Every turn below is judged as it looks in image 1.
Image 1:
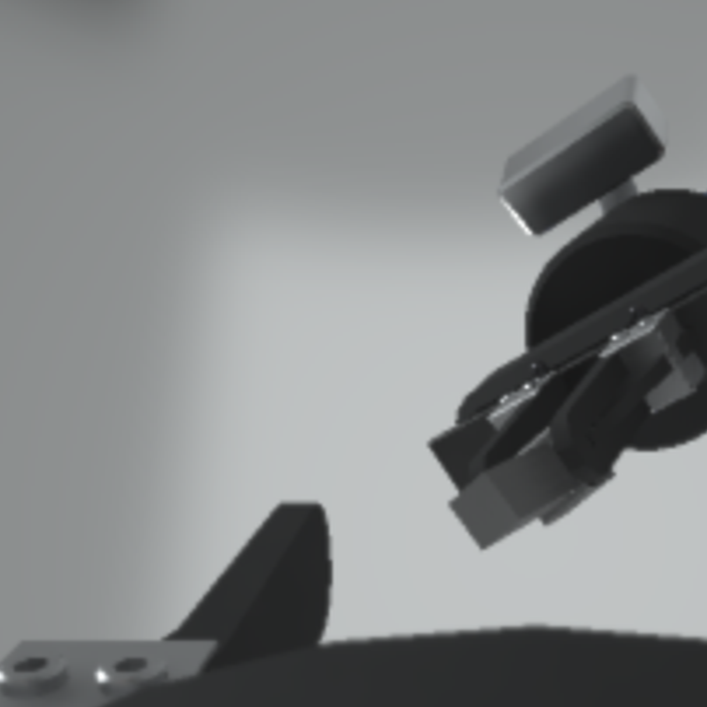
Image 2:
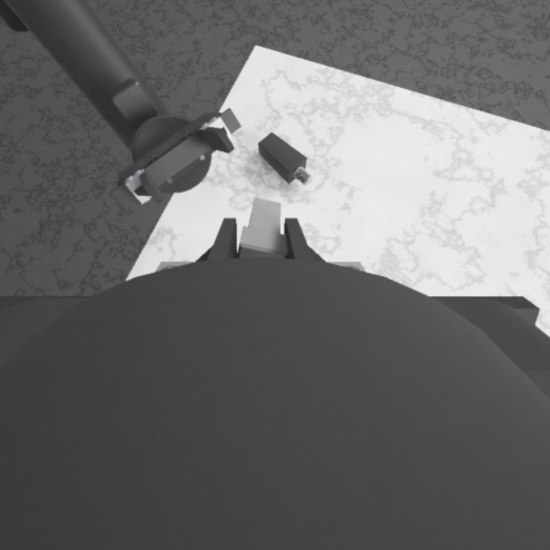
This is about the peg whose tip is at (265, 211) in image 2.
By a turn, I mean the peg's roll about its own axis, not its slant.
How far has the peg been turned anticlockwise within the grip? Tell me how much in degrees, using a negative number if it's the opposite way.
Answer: 12
